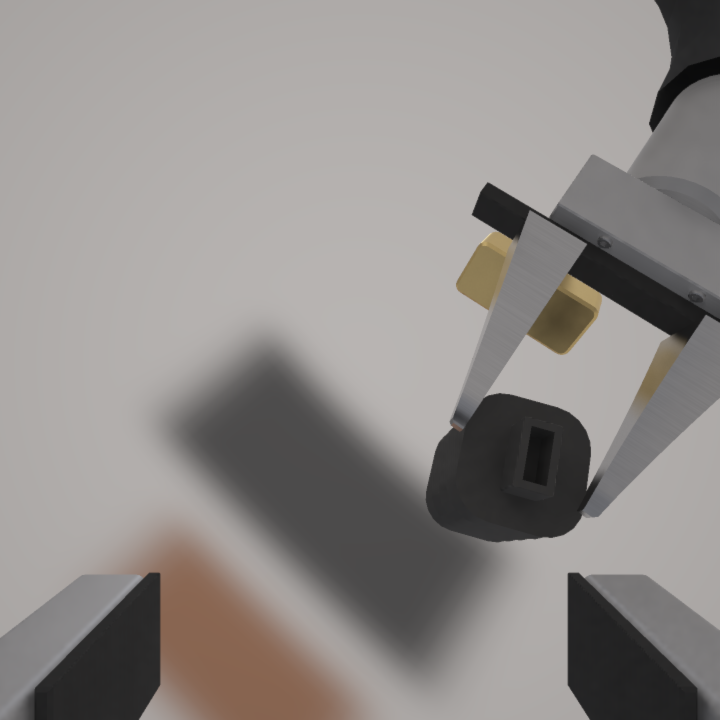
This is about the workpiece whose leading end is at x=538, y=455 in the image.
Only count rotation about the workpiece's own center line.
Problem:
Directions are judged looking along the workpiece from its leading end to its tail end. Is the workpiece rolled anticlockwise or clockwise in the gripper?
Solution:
anticlockwise
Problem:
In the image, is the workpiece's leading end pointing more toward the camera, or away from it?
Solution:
toward
